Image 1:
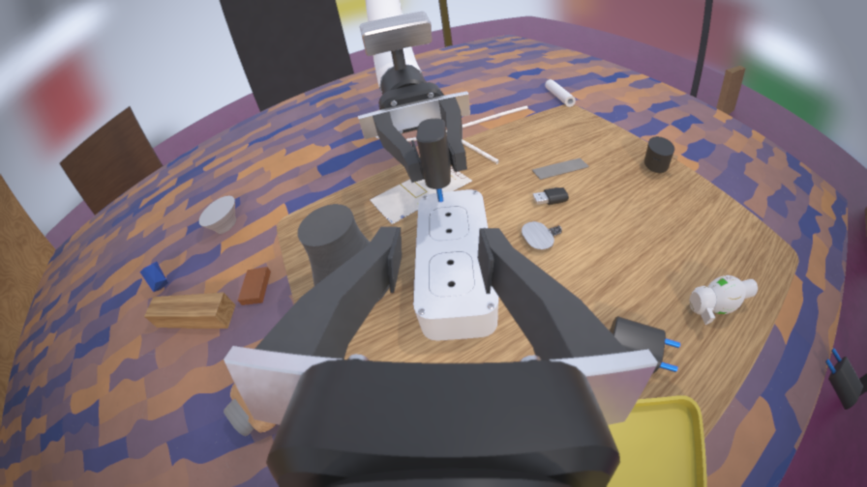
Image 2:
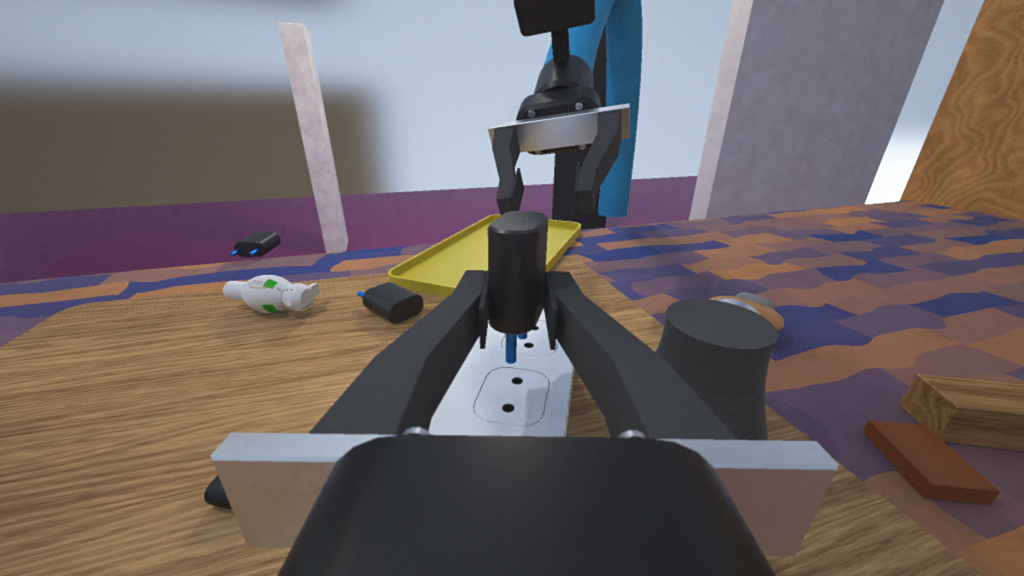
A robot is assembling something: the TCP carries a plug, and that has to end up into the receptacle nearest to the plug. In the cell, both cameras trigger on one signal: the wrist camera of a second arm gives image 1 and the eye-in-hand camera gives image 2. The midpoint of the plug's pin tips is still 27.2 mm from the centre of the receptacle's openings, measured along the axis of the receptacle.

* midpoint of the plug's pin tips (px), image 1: (441, 192)
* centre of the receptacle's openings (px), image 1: (448, 222)
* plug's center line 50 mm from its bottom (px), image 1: (431, 134)
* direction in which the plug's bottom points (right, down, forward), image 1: [0.14, 0.66, 0.74]
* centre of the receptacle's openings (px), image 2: (512, 393)
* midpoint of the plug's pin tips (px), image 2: (516, 349)
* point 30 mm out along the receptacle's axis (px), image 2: (513, 337)
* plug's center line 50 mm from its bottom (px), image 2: (519, 231)
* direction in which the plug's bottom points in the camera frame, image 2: [-0.01, 0.91, 0.40]
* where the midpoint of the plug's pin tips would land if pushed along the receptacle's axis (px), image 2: (516, 400)
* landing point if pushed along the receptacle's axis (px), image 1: (445, 219)
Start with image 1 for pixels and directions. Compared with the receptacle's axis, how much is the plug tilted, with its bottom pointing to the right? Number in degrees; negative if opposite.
0
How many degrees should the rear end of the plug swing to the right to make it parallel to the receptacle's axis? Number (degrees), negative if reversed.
0
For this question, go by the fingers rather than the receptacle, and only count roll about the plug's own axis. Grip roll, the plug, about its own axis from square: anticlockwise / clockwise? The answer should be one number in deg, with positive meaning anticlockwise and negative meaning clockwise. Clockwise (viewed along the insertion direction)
-15
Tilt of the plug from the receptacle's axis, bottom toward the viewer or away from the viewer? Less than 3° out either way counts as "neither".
neither
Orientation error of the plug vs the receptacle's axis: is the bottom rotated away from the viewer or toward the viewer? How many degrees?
away, 1°
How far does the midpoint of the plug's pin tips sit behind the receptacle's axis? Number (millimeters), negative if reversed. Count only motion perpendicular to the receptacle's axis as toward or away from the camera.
4.2
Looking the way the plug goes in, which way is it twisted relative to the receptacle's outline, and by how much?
Clockwise, 3°
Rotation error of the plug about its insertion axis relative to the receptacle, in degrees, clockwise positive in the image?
+3
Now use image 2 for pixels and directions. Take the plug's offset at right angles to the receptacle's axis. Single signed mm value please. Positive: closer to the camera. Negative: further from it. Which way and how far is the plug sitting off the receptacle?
4.5
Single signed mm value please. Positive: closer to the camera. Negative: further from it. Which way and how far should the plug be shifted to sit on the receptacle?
-4.5
